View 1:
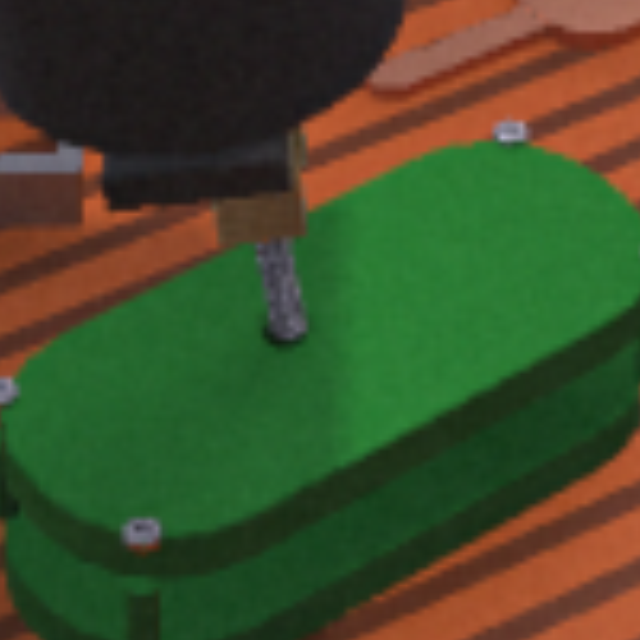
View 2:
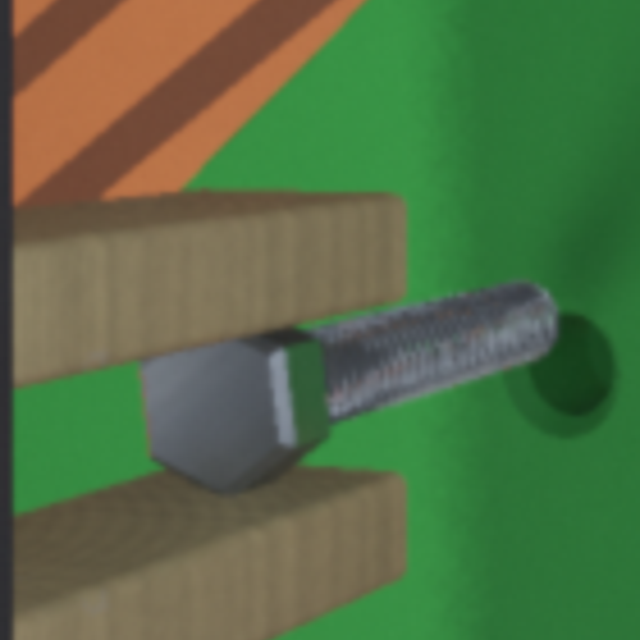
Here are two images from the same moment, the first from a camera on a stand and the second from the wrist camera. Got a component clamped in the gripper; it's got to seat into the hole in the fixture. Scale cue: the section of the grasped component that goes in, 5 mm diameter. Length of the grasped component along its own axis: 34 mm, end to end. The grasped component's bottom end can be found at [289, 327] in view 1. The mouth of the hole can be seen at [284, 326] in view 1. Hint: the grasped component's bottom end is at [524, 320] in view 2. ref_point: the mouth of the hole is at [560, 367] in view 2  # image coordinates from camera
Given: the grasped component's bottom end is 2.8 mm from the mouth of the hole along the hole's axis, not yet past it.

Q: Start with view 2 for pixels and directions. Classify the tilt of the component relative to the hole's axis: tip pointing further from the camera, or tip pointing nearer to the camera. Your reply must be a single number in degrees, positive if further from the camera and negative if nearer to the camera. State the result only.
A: 10
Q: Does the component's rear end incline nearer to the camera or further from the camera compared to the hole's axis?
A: nearer
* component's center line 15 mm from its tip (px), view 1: [273, 250]
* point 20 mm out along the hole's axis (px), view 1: [287, 218]
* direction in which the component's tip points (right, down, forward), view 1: [0.13, 0.82, 0.56]
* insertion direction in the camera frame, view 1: [-0.03, 0.85, 0.52]
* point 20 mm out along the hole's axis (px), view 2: [351, 432]
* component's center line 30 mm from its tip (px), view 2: [255, 393]
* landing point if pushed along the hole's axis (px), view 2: [550, 313]
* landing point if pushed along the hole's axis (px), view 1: [289, 342]
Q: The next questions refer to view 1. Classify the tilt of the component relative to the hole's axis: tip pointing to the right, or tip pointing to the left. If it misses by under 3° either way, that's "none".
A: right
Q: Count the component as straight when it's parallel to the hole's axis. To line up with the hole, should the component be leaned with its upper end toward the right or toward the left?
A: Its upper end should be leaned toward the right.
